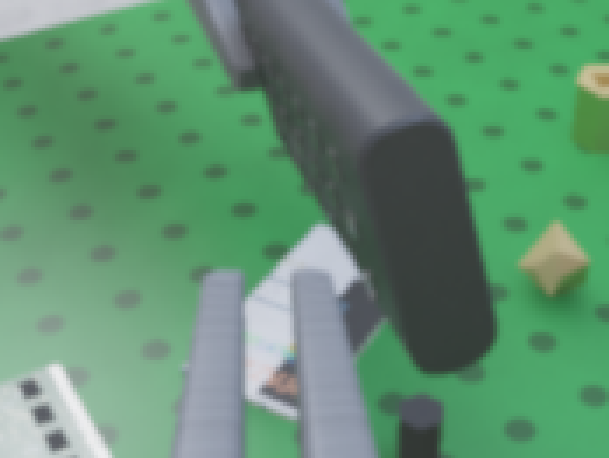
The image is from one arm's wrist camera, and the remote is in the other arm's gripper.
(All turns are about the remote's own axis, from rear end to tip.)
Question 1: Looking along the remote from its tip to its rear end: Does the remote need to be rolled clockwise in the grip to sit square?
yes
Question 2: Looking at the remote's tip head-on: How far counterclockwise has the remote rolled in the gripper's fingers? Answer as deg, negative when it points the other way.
+12
